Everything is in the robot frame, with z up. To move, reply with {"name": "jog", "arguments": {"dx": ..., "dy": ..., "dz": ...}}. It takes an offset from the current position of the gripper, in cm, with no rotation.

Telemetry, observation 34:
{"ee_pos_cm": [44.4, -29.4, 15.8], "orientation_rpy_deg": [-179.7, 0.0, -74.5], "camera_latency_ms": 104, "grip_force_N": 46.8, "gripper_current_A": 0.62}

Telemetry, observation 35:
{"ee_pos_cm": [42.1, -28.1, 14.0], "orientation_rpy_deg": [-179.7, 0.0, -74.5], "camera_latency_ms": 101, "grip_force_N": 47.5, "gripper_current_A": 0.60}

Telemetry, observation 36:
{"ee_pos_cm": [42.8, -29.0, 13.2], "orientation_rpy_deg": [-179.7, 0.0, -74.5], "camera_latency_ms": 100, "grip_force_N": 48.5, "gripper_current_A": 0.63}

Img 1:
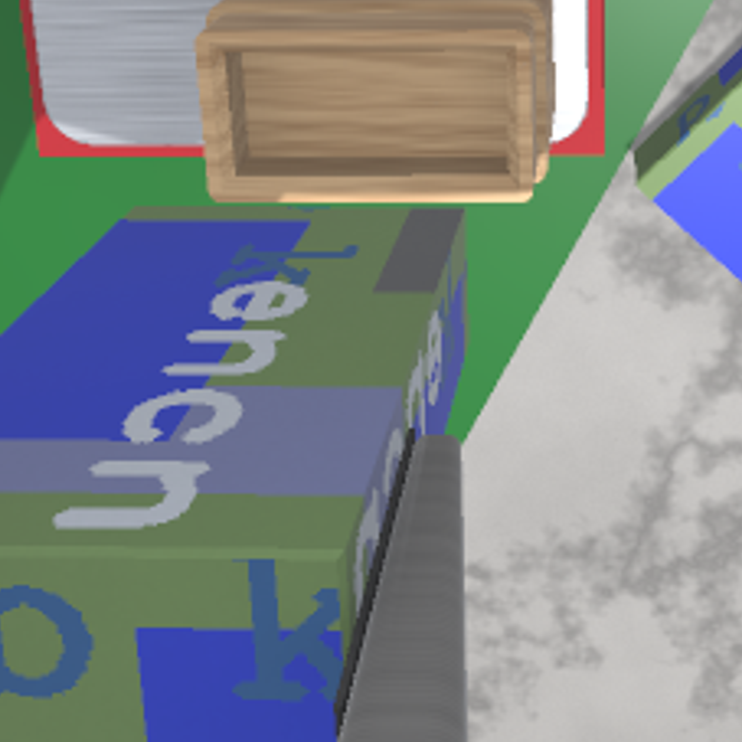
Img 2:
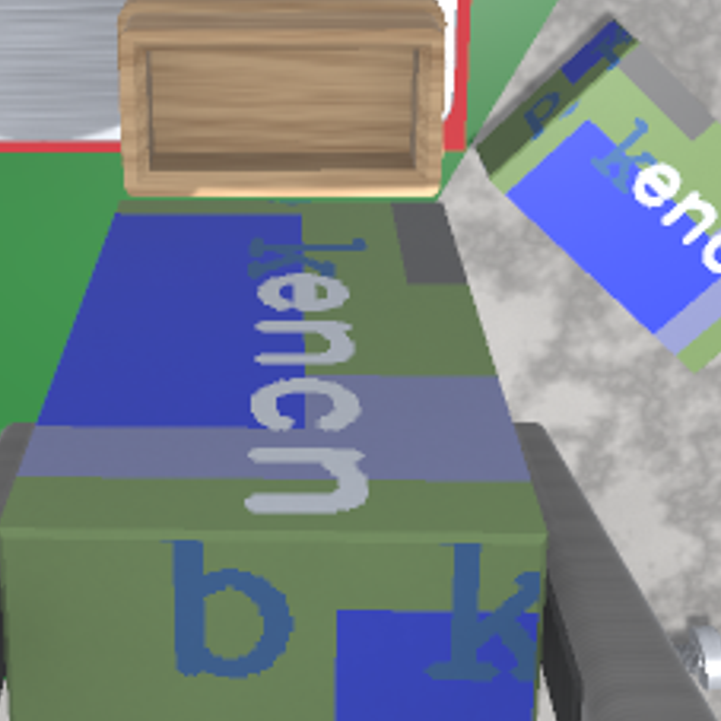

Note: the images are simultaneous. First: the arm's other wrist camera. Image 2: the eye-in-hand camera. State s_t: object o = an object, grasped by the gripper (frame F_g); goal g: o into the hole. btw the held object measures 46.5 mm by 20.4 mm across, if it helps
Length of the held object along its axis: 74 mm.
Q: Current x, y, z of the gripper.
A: [42.8, -29.0, 13.2]
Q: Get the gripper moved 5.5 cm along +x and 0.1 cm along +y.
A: {"name": "jog", "arguments": {"dx": 5.5, "dy": 0.1, "dz": 0.0}}
